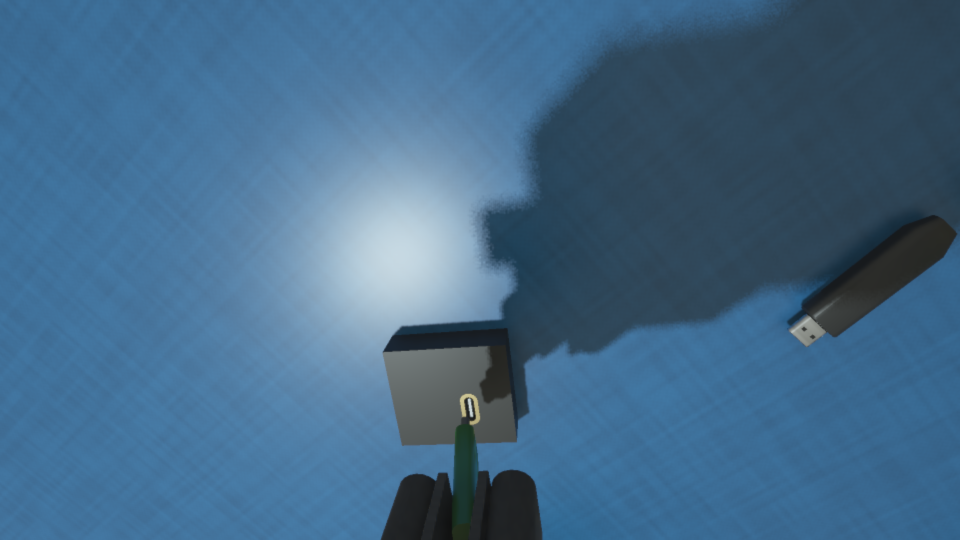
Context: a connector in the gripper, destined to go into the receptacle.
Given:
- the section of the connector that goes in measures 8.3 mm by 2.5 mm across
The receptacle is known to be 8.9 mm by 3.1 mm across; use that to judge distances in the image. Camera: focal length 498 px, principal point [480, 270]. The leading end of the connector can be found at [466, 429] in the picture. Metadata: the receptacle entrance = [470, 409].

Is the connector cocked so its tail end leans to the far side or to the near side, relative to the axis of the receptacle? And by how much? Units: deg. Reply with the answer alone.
Near side, 10.3°

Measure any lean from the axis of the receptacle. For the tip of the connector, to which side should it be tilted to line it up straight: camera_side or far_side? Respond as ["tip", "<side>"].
["tip", "camera_side"]

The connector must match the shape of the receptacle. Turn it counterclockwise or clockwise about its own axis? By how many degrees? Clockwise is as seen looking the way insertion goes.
Clockwise, 1.4°

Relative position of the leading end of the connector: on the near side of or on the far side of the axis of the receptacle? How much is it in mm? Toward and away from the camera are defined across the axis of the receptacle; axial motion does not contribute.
Near side, 3 mm

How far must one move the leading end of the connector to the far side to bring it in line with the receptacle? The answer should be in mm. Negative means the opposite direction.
+3

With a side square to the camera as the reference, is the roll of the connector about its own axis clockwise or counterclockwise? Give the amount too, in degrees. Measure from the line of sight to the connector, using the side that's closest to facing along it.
Counterclockwise, 8.3°

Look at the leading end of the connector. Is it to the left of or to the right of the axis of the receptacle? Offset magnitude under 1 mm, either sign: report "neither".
neither
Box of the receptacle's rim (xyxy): [463, 397, 476, 421]
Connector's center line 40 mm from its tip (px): [466, 525]
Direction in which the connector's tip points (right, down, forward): [-0.03, -0.19, 0.98]
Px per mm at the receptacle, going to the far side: 2.7
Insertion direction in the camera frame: [0.11, -0.34, 0.94]
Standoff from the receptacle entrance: 13 mm
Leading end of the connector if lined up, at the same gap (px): [464, 436]
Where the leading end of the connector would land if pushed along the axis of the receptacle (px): [472, 402]
